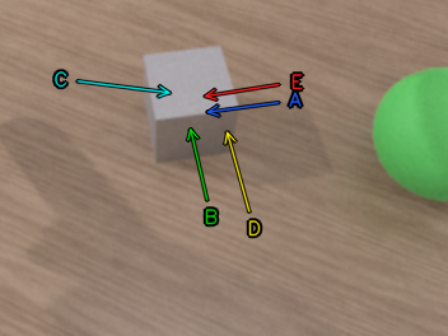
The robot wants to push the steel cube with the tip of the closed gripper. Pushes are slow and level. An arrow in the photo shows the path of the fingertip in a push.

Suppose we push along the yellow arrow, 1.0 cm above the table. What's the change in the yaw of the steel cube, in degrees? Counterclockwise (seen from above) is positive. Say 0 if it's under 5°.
20
